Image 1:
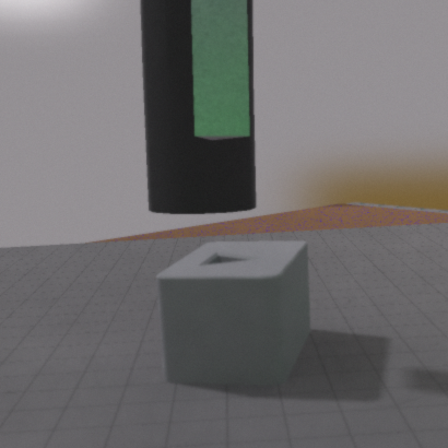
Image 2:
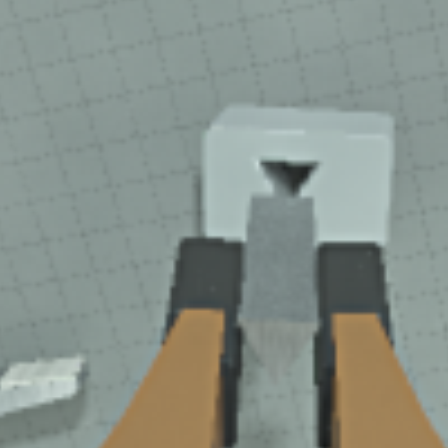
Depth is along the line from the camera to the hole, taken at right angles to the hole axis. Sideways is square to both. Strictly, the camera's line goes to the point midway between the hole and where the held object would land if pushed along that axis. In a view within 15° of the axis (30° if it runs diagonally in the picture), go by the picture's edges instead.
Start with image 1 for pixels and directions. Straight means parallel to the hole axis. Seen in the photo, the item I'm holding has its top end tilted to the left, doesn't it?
No
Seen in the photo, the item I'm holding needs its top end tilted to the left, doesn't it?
Yes
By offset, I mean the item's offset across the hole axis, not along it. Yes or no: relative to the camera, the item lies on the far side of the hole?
Yes
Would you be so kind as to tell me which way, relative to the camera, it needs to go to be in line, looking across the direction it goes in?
Toward the camera
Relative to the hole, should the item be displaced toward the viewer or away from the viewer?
Toward the viewer
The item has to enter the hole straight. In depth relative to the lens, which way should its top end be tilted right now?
Toward the lens
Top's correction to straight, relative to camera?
7° toward the camera.
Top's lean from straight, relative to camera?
7° away from the camera.
